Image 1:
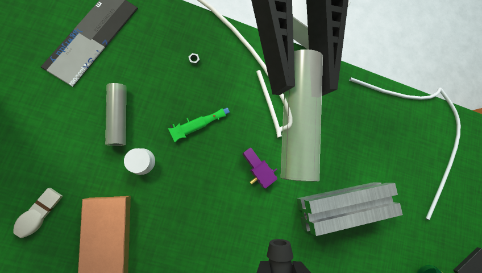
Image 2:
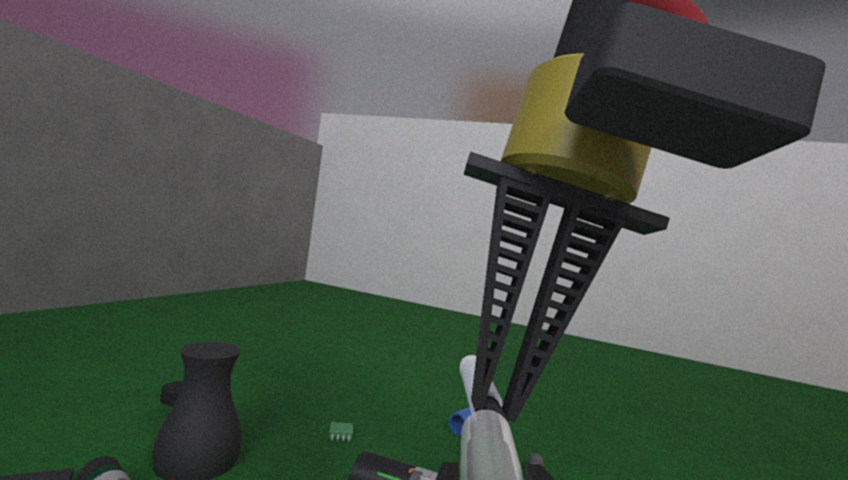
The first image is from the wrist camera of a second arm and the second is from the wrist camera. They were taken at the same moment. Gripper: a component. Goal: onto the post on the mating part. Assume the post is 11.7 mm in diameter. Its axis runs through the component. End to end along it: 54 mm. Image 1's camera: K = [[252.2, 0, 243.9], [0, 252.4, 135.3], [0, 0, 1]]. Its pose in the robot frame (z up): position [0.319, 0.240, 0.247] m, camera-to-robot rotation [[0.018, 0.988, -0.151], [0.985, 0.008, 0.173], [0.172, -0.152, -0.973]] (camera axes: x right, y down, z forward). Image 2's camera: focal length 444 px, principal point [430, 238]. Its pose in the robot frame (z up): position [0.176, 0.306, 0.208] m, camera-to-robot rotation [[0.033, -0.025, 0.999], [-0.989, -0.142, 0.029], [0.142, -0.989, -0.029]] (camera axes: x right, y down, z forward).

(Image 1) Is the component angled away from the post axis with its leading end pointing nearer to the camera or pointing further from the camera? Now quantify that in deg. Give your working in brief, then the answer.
Leading end at [299, 179]
50 mm back along its center line: [303, 66]
If it were straight, that would be at [298, 64]
The difference has a component of 1.9 px further from the camera
At about 0.72 px/mm, that's 1.9 / 0.72 = 2.6 mm
Its tail end leans asin(2.6 / 50) = 3° that way, so its leading end points nearer to the camera
=> 3° nearer
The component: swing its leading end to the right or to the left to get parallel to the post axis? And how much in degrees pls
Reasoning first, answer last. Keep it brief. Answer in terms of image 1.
Leading end at [299, 179]
50 mm back along its center line: [303, 66]
If it were straight, that would be at [298, 64]
The difference has a component of 5.1 px to the right
At about 2.33 px/mm, that's 5.1 / 2.33 = 2.2 mm
Its tail end leans asin(2.2 / 50) = 3° that way, so its leading end points to the left
=> 3° right
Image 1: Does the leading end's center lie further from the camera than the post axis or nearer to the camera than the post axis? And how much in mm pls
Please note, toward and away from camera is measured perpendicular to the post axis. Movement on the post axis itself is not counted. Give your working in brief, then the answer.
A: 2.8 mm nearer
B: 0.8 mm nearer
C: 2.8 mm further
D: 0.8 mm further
Image 1: leading end at [299, 179], post at [279, 242]
Image 2: leading end at [486, 434], post at [494, 426]
Let g be the gap along the axis, d the offset away from image 1's camera, and s the offset to the right in image 1
s ≈ 8.6 mm
In image 1 it looks 25.4 mm out along the axis: 0.94 g + 0.35 d - 0.01 s = 25.4
In image 2 it looks -3.5 mm across the axis (right is positive): -0.76 d - 0.65 s = -3.5
Solving: g = 28.1 mm, d = -2.8 mm
=> A
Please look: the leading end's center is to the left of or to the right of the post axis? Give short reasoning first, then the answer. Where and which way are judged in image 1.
Leading end at [299, 179], post at [279, 242]
Gap along the axis ≈ 28.3 mm
Pushed straight on, it lands at [300, 246]
Its miss has a component of 20.1 px to the right
Scale that way ≈ 2.35 px/mm
Offset = 20.1 / 2.35 = 8.6 mm
=> right
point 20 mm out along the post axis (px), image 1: [279, 197]
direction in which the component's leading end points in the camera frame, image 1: [-0.05, 1.00, -0.08]
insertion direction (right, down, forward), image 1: [0.00, 1.00, -0.04]
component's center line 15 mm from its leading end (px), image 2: [488, 453]
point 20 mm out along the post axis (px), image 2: [501, 445]
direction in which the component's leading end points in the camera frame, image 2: [0.08, 0.06, 0.99]
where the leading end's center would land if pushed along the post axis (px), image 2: [478, 409]
